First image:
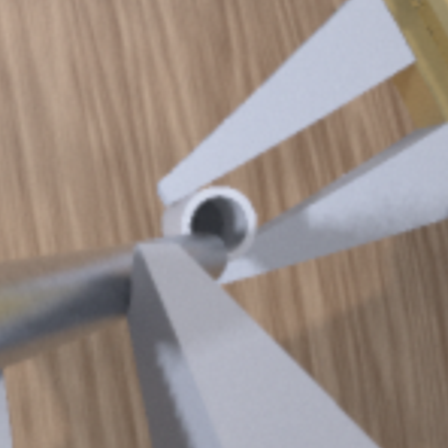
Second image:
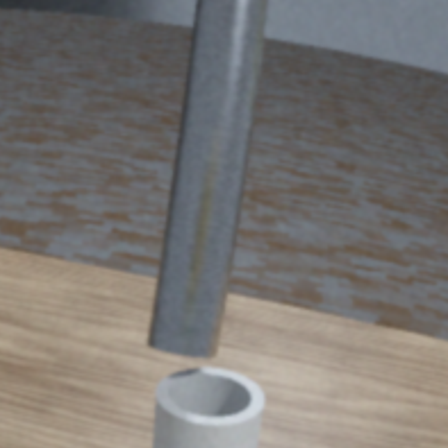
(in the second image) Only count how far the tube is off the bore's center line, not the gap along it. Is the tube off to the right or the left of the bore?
It's off to the left.
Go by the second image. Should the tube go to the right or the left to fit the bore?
It should go to the right.
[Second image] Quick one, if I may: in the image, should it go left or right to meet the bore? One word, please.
right
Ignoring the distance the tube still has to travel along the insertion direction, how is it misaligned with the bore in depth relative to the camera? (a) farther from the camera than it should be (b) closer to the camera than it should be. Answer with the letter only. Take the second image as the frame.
a
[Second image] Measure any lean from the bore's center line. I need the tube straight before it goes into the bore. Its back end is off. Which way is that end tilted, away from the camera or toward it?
Away from the camera.
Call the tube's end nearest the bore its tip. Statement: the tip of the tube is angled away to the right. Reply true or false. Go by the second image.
false
